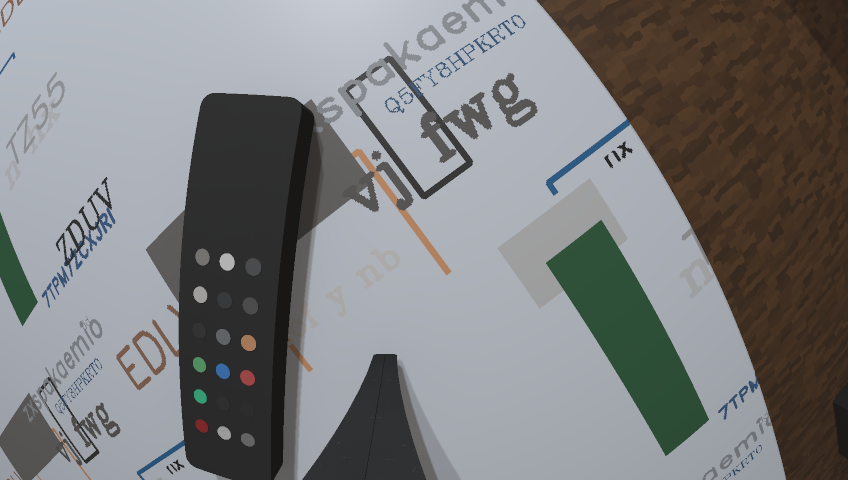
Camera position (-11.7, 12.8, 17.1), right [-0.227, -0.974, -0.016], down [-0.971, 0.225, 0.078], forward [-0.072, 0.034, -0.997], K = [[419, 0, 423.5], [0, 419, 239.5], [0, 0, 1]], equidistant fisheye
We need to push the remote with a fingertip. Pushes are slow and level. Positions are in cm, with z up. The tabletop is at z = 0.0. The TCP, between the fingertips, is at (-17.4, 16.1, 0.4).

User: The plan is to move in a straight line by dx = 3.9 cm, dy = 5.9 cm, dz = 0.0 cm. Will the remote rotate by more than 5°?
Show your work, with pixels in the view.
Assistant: The push goes from (385, 359) to (236, 297).
In the view, it goes mostly left.
The center of mass is at (234, 304). Projected to the push's height, it's at (238, 302).
The push's line passes through the center of mass.
Pushing left, through the center of mass, slides it with almost no turn.
Answer: No.

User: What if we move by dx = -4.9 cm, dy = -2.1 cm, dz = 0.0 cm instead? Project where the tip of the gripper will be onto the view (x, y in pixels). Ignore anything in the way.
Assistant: (458, 444)

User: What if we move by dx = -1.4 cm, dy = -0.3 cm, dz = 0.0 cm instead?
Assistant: (400, 386)

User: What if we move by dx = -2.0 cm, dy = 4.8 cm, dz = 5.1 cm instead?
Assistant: (257, 478)
